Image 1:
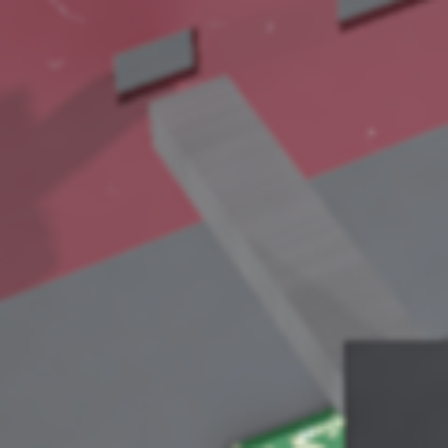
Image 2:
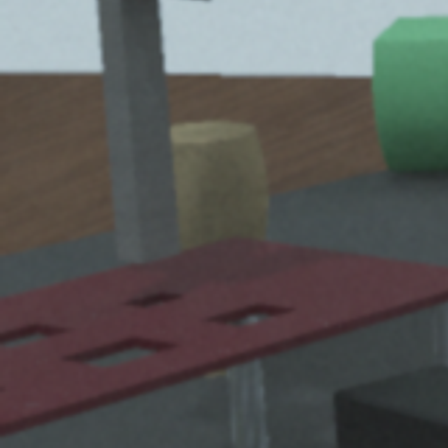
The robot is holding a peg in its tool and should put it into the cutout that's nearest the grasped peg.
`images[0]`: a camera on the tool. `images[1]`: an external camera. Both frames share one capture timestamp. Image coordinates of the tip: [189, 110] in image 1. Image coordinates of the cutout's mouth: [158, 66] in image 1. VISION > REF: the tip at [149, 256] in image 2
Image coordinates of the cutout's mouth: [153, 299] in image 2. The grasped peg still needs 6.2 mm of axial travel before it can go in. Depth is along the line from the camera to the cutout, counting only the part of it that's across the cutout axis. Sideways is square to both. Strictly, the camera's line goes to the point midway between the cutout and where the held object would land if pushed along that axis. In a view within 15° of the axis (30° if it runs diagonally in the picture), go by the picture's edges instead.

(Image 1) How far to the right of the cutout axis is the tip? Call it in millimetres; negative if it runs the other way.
0.0
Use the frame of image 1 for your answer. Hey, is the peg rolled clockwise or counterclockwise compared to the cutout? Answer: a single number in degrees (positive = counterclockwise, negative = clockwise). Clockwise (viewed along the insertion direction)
0
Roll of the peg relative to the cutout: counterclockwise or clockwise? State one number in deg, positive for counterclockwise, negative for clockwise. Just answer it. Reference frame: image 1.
0
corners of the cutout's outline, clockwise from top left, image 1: [113, 57], [197, 26], [201, 75], [119, 106]
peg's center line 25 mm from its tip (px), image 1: [332, 308]
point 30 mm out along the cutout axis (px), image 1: [327, 297]
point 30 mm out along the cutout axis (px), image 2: [134, 90]
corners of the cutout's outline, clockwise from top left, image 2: [118, 303], [160, 291], [188, 295], [145, 307]
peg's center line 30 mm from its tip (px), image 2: [132, 46]
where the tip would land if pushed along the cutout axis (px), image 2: [153, 299]
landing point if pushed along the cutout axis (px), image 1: [157, 66]
